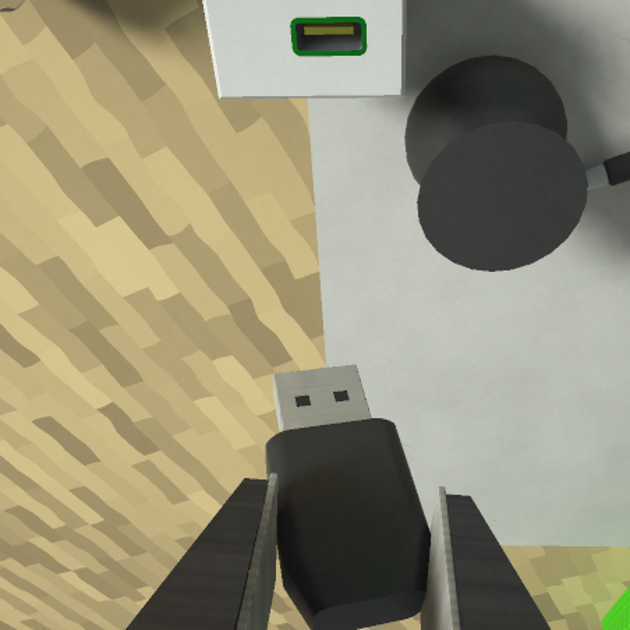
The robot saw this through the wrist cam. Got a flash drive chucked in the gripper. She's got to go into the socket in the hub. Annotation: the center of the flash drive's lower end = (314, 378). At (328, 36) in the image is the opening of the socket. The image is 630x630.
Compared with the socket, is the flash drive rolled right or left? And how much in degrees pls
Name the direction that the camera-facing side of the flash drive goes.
Right, 6°
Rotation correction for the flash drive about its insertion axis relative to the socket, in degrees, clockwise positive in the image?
-6
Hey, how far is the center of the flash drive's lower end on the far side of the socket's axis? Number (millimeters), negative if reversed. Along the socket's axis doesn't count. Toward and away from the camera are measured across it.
26.4
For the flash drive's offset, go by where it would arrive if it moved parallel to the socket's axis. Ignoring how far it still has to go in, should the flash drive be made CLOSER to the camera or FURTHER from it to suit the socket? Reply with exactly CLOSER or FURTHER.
CLOSER
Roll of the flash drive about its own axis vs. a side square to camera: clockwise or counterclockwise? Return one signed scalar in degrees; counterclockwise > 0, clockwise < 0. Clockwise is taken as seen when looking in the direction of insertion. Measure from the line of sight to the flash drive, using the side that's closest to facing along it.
-10
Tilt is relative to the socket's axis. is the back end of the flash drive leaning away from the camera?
yes
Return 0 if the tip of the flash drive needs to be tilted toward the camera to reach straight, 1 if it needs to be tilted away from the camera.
1
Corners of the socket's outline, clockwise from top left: (295, 23), (361, 22), (361, 50), (297, 51)
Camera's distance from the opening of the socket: 14.0 cm
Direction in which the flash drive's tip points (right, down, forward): [-0.23, -0.69, 0.69]
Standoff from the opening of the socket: 66.7 mm
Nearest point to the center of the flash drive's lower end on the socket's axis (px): (291, 213)
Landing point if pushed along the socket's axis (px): (339, 165)
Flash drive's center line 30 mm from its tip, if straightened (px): (291, 572)
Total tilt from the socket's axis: 15°
